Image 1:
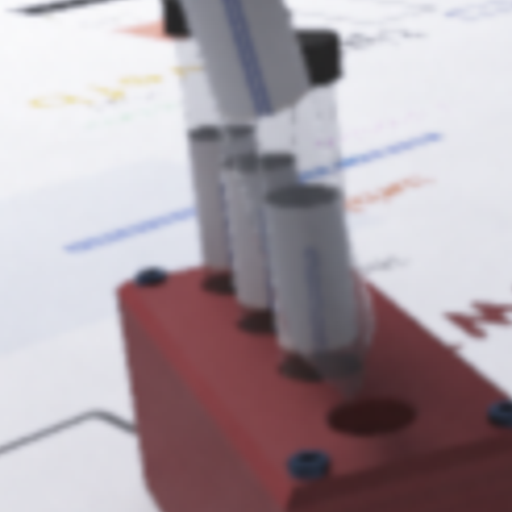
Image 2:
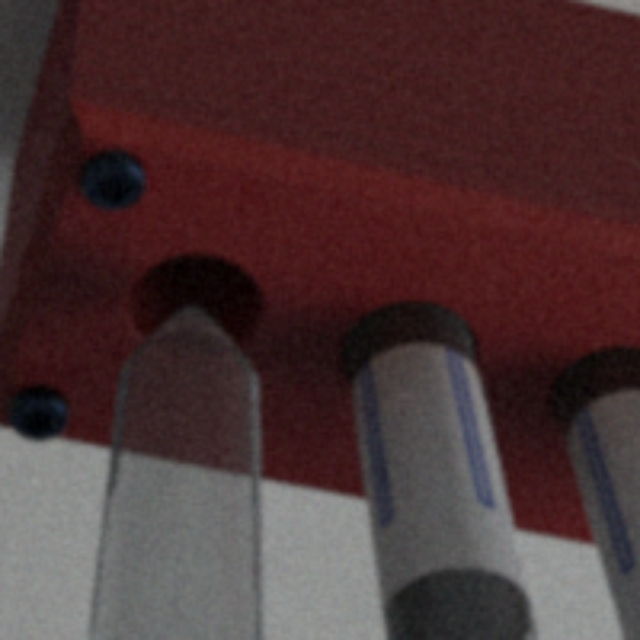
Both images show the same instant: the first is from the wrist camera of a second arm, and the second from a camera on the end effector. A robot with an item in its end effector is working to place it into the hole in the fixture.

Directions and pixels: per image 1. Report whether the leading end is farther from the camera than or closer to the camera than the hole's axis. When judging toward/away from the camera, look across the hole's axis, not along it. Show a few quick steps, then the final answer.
Image 1: leading end at (350, 391), hole at (372, 415)
Image 2: leading end at (191, 321), hole at (195, 309)
Let g be the gap along the axis, d the offset away from image 1's camera, and s the offset to the right in image 1
s ≈ -2.7 mm
In image 1 it looks 3.6 mm out along the axis: 0.91 g + 0.42 d = 3.6
In image 2 it looks -0.3 mm across the axis (right is positive): 0.82 d - 0.57 s = -0.3
Solving: g = 5.0 mm, d = -2.2 mm
Answer: closer
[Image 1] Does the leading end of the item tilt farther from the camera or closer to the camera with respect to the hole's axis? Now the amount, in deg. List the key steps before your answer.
If it were straight, the item would be seen about 66° from end-on
It's seen about 58° from end-on
Its rear end leans 66 - 58 = 8° closer to the camera, so its leading end points farther from the camera
Answer: farther, 8 degrees
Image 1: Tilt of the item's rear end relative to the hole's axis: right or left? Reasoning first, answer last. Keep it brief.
Leading end at (350, 391)
50 mm back along its center line: (250, 54)
If it were straight, that would be at (315, 26)
The difference has a component of 66.3 px left
At about 8.25 px/mm, that's 66.3 / 8.25 = 8.0 mm
Its rear end leans asin(8.0 / 50) = 9° that way, so its leading end points right
Answer: left
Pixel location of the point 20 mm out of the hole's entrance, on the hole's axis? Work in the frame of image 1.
(360, 280)
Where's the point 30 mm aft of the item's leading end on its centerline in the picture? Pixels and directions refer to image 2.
(180, 570)
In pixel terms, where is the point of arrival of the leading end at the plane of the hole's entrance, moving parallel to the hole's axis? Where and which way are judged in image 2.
(191, 280)
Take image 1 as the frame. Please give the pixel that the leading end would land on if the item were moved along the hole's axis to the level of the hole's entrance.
(353, 424)
